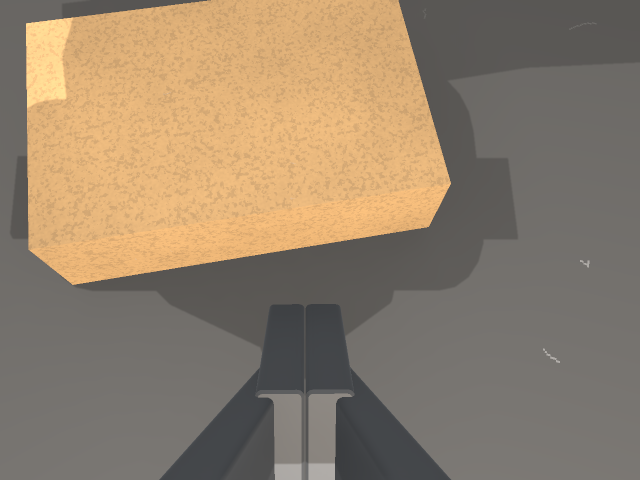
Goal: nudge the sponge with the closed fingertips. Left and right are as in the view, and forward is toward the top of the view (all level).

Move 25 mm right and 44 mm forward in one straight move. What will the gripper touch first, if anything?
The sponge

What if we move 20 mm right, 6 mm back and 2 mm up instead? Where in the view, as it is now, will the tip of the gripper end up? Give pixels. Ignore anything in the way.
(392, 373)
